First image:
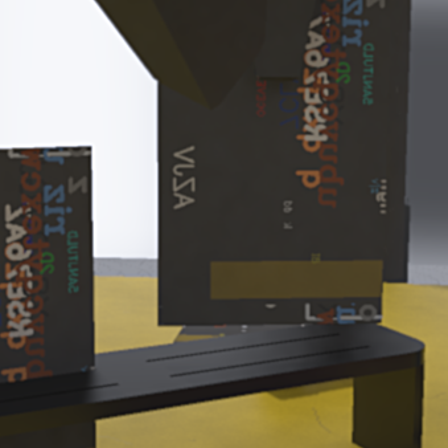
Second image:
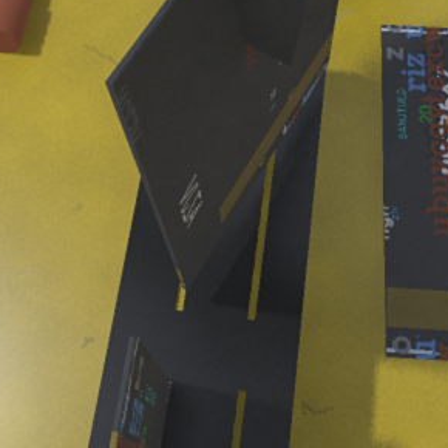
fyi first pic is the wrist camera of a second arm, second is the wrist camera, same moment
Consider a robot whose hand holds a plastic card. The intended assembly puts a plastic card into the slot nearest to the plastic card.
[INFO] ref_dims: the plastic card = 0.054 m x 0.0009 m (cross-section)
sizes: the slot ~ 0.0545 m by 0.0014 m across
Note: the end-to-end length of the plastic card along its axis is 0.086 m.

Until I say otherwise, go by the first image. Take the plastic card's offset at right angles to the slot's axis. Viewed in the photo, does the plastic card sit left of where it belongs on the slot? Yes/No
Yes
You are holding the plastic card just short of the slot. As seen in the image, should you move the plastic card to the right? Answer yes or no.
Yes
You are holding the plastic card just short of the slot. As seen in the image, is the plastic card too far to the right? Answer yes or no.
No
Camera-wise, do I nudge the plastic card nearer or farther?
nearer
